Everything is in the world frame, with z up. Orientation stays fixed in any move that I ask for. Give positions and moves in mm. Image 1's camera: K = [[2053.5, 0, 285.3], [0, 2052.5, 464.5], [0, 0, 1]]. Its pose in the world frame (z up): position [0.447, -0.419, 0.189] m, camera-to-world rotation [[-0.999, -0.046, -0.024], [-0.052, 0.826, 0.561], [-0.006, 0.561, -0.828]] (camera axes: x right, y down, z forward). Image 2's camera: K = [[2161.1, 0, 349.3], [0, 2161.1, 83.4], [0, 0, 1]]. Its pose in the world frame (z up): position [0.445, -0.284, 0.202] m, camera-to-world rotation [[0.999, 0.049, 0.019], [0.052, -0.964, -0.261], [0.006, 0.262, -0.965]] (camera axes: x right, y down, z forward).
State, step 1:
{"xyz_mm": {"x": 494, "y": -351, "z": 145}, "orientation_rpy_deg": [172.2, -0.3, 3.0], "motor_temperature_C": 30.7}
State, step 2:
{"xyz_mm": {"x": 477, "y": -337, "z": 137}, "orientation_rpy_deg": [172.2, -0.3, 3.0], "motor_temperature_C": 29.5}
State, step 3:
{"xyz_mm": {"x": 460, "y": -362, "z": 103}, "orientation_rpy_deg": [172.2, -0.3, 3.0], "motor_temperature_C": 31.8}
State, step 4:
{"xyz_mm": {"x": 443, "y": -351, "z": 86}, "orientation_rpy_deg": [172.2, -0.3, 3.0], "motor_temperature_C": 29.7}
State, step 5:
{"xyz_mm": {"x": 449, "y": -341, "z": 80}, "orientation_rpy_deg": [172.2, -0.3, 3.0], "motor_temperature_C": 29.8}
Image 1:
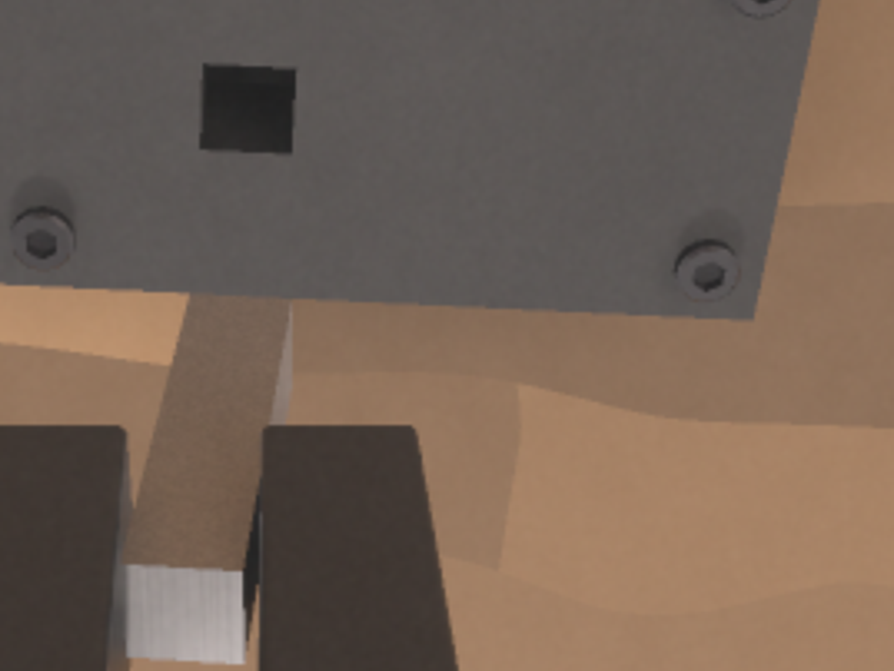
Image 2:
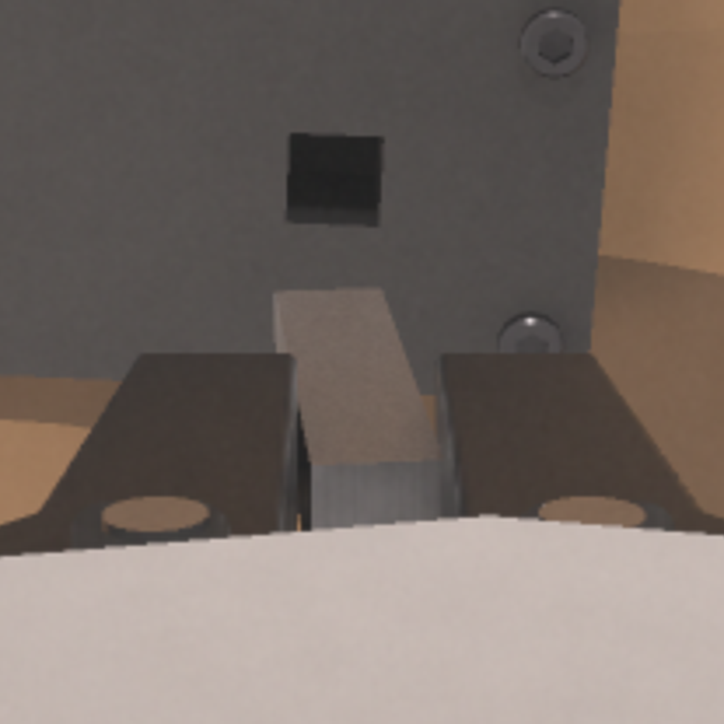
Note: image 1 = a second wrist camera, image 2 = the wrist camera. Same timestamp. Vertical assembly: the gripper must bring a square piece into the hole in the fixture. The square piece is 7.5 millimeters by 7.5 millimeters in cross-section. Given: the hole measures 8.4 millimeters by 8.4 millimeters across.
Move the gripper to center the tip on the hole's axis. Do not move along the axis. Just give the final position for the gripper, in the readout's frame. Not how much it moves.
{"x": 449, "y": -342, "z": 80}
